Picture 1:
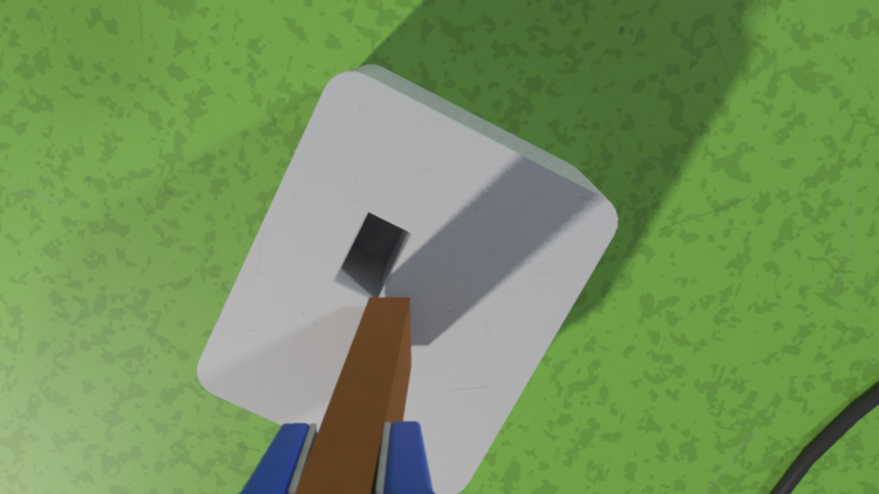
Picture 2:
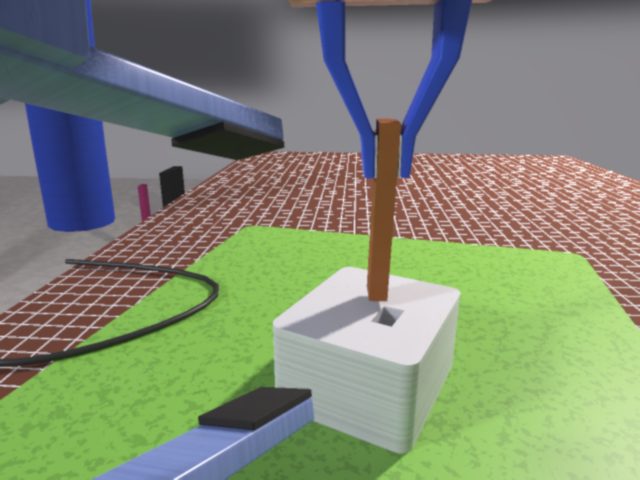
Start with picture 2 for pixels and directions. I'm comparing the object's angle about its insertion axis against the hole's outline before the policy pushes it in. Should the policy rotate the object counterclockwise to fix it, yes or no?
No.
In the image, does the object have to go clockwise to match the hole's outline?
Yes.
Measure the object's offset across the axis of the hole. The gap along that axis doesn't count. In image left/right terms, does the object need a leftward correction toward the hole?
No
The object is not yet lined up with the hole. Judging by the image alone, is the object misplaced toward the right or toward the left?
Toward the left
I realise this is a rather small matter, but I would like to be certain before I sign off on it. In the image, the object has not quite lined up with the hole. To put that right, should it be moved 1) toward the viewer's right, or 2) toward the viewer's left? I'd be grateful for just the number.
1
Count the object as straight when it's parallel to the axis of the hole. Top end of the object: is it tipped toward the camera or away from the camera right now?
toward
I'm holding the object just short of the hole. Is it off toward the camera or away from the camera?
It's off away from the camera.
